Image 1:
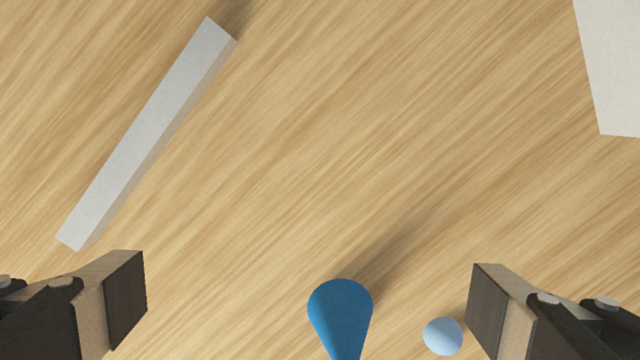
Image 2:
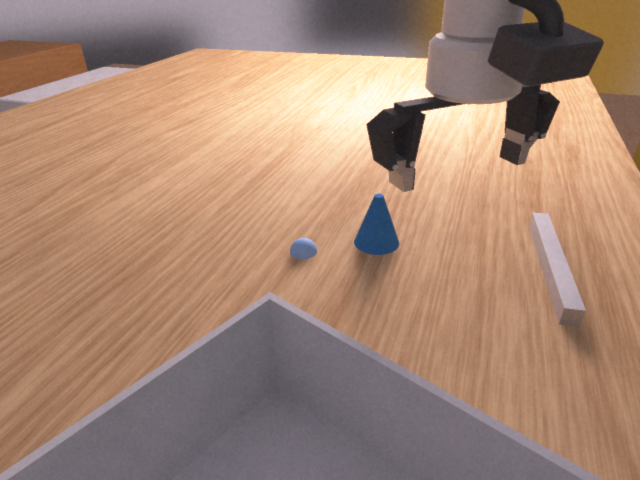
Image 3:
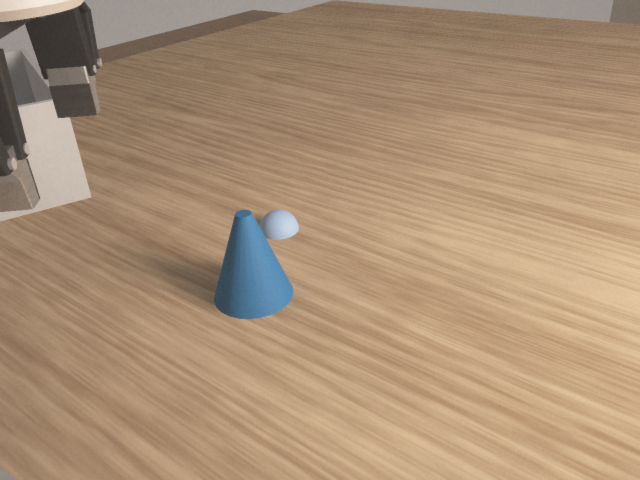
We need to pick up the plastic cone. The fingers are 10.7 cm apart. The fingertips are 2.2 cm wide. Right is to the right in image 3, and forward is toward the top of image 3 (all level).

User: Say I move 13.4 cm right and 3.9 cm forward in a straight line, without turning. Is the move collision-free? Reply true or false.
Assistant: true
